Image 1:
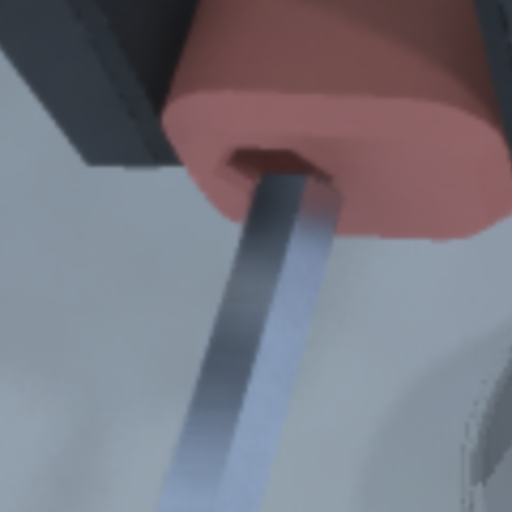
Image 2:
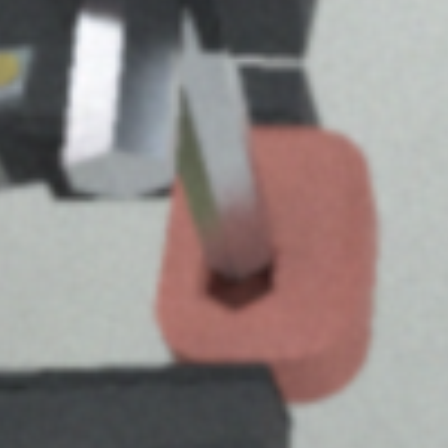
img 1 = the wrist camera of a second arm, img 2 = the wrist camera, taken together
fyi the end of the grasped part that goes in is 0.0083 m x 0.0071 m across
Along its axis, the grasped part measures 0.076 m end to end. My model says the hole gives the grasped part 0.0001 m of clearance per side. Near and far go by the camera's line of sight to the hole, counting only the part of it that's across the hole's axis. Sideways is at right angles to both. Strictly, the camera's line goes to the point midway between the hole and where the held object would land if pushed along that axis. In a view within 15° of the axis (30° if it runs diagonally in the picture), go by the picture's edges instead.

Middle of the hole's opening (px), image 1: [272, 175]
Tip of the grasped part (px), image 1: [298, 189]
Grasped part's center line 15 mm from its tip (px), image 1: [250, 355]
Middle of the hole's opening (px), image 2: [239, 273]
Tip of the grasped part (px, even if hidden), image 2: [240, 247]
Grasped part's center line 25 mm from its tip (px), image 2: [213, 149]
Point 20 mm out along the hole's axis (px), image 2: [211, 191]
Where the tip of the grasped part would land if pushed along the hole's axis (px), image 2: [242, 252]
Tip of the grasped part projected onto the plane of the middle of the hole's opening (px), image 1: [302, 176]
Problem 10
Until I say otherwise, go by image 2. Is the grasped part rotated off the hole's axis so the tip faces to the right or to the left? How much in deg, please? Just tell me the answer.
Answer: 1° left
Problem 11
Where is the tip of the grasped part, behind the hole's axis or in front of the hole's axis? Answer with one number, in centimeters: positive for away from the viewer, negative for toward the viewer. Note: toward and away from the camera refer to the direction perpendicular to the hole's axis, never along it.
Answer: +0.23
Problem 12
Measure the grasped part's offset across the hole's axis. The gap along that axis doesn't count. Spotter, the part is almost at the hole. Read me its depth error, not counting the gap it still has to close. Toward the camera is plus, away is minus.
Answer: -2.3 mm
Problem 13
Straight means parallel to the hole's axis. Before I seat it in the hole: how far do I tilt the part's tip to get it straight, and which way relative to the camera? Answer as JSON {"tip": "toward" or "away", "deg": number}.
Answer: {"tip": "toward", "deg": 3}
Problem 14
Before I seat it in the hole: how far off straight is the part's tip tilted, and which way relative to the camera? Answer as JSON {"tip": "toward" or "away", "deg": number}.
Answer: {"tip": "away", "deg": 3}
